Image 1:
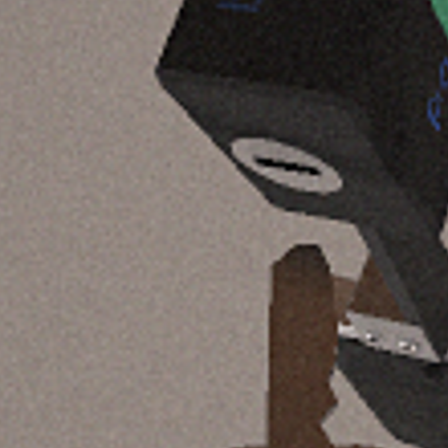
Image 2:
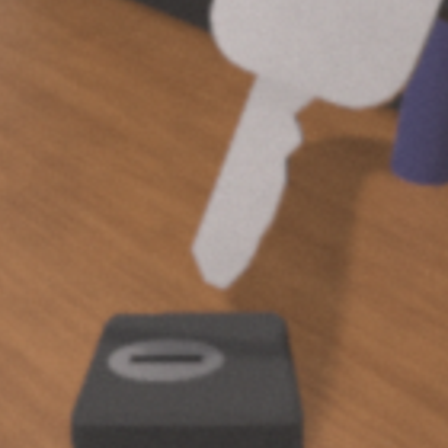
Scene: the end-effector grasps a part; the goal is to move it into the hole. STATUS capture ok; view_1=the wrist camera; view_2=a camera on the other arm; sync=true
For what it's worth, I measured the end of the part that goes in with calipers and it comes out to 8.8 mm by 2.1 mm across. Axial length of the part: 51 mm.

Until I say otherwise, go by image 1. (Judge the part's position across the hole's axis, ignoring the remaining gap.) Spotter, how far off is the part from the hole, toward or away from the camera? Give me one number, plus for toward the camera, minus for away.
+3.2 mm
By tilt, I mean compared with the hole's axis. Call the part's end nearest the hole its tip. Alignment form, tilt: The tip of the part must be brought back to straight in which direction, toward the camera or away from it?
The tip must be brought back 15° toward the camera.
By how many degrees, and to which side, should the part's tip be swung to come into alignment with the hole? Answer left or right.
16 degrees, right
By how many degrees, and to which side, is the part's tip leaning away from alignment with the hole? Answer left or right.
16 degrees, left
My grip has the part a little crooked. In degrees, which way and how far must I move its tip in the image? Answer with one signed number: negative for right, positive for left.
-16°
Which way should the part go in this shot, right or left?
It should go left.
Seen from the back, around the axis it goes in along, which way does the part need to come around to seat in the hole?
Counterclockwise
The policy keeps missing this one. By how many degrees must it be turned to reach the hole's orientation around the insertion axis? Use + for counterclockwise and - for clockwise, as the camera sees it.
18°
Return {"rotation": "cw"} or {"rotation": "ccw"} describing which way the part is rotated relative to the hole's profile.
{"rotation": "cw"}
